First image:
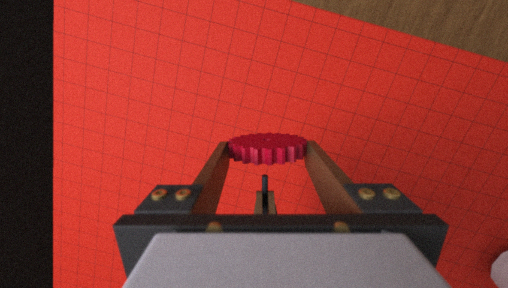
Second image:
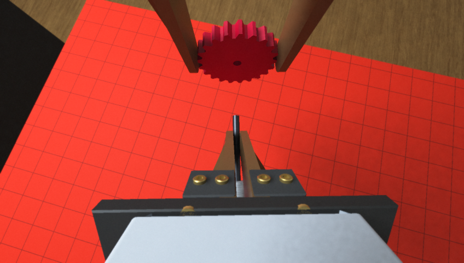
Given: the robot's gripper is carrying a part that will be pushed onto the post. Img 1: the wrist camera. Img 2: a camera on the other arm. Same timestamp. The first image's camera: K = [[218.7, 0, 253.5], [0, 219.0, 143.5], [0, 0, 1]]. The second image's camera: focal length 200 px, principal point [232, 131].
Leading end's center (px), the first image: [266, 153]
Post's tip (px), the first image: [264, 175]
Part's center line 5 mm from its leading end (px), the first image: [266, 145]
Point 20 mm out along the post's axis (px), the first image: [264, 152]
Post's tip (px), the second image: [235, 116]
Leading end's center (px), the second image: [237, 63]
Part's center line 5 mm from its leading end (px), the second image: [237, 56]
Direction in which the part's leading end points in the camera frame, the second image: [0.03, 0.97, -0.26]
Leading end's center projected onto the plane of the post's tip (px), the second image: [238, 106]
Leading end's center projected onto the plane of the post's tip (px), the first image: [266, 191]
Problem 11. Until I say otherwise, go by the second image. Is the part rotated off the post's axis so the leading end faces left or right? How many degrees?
Right, 0.9°
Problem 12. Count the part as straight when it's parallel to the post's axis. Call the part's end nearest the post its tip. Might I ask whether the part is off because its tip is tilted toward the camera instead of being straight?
Yes
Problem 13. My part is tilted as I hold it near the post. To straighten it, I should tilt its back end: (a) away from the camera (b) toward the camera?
b
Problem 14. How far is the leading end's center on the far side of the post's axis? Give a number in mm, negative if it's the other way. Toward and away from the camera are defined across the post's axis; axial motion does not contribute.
-24.0
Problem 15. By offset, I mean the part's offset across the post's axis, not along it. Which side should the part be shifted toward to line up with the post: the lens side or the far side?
the far side
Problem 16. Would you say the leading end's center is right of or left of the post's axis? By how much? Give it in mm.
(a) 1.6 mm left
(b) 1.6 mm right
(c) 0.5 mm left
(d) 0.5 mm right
b
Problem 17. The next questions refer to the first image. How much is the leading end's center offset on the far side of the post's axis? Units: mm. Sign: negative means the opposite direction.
-24.1
